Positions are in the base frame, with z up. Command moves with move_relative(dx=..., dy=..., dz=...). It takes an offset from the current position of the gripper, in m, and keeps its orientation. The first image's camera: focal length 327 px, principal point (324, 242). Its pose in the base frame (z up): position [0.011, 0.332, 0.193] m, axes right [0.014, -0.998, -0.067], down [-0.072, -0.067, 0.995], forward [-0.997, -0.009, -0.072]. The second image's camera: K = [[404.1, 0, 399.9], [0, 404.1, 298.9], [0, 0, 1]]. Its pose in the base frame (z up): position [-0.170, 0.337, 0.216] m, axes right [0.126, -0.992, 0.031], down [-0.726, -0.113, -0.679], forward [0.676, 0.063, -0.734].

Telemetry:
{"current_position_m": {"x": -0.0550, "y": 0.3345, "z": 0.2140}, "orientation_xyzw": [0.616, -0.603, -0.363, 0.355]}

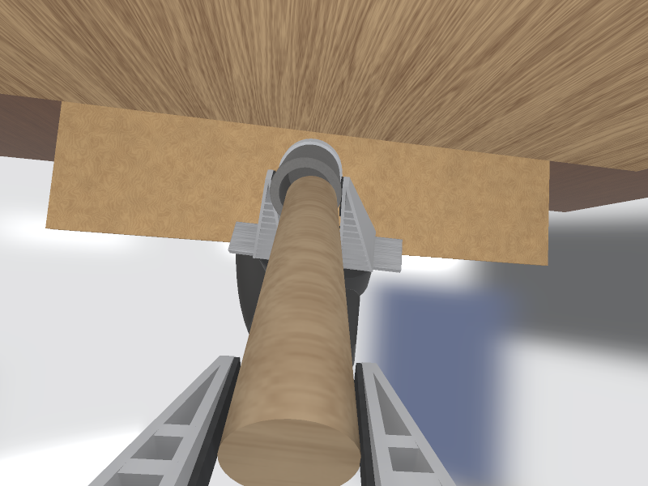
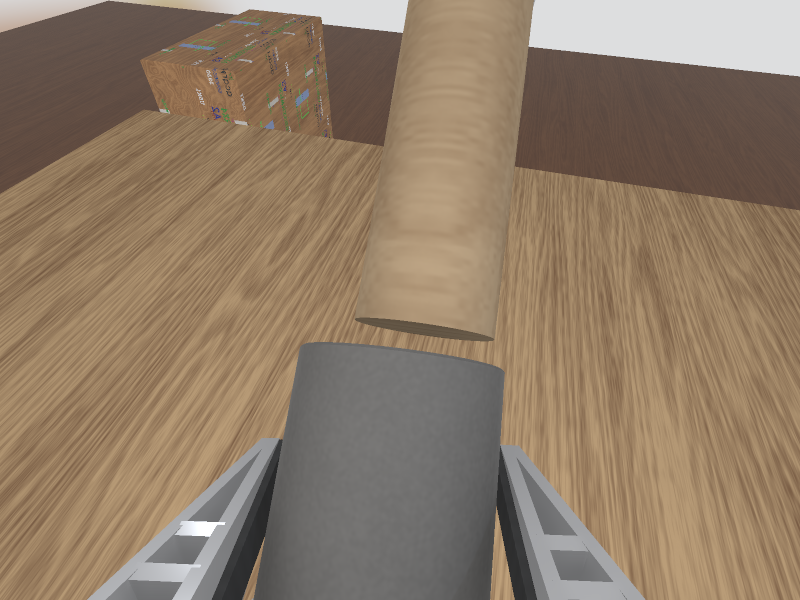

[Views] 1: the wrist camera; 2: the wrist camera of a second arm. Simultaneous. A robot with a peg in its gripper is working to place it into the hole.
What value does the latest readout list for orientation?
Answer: [0.616, -0.603, -0.363, 0.355]

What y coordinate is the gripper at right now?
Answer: 0.3345
